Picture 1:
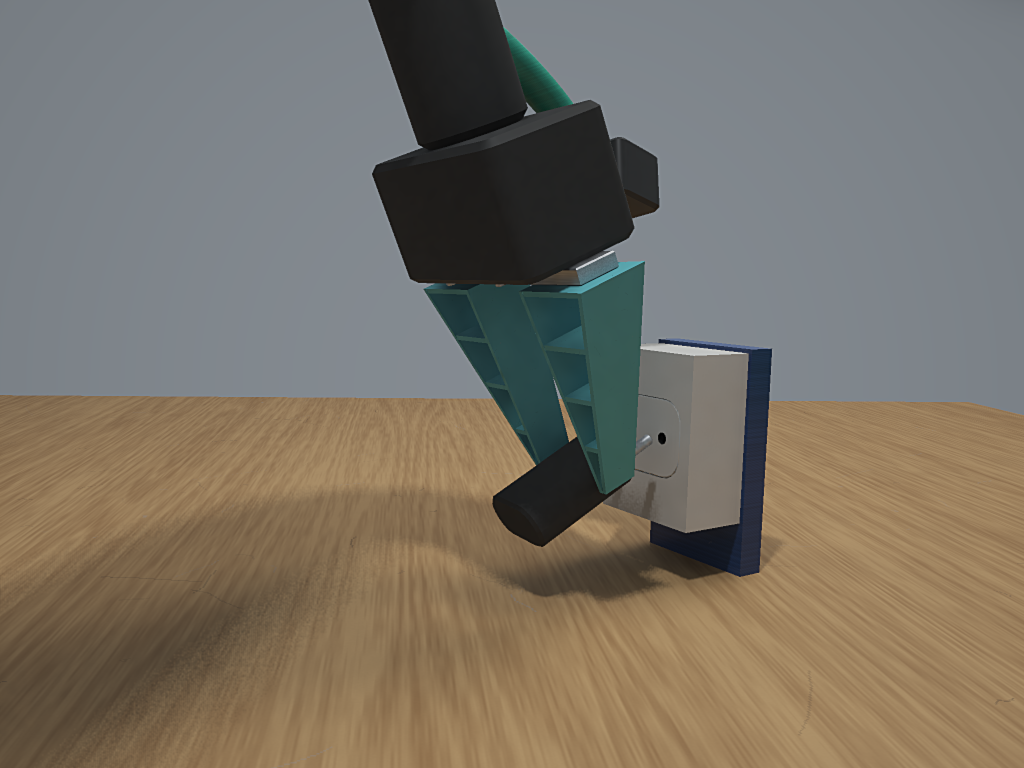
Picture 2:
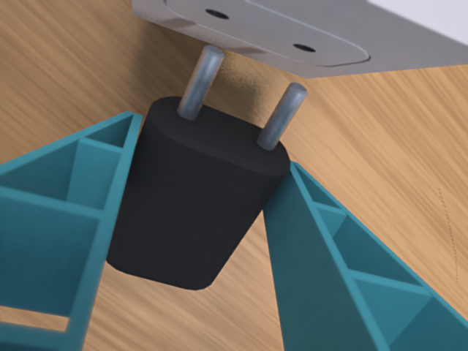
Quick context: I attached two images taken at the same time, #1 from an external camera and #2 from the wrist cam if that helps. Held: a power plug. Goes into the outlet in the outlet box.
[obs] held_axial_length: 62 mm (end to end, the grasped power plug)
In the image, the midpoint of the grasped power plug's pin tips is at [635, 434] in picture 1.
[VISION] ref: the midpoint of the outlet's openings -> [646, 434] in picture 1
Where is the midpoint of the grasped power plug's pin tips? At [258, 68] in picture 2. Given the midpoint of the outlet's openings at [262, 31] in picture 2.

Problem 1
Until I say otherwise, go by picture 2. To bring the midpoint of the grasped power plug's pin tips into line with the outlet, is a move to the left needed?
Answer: Yes
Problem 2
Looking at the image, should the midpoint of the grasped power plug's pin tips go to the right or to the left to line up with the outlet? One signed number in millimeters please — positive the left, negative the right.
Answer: 1.6
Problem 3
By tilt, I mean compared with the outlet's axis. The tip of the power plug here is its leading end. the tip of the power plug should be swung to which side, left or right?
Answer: left
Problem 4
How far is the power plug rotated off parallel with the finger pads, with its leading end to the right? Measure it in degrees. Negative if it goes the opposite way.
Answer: 3.8
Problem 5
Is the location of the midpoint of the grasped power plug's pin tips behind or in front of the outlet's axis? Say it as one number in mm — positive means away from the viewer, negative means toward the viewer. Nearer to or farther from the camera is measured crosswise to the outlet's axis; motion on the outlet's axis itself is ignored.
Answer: -0.4
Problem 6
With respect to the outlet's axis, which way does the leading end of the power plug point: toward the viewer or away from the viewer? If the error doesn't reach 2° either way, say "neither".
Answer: Toward
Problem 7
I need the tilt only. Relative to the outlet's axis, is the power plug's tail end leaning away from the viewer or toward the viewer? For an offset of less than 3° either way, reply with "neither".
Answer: Away
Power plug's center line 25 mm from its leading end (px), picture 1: [588, 468]
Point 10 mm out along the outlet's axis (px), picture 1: [627, 436]
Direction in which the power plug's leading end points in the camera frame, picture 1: [0.78, -0.51, 0.36]
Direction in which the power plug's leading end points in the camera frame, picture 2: [0.42, -0.71, -0.56]
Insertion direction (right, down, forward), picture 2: [0.30, -0.95, -0.13]
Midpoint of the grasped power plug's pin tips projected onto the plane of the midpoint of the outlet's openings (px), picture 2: [269, 33]
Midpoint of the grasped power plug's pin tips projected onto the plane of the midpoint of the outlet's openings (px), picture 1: [648, 433]
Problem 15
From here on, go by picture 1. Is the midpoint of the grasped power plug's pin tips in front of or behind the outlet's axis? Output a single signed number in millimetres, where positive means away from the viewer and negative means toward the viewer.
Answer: -1.6
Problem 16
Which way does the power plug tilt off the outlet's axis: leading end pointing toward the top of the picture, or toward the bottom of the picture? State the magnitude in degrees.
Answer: Up, 27.3°
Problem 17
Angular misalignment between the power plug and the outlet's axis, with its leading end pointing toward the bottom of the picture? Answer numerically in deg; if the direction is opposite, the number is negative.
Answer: -27.3
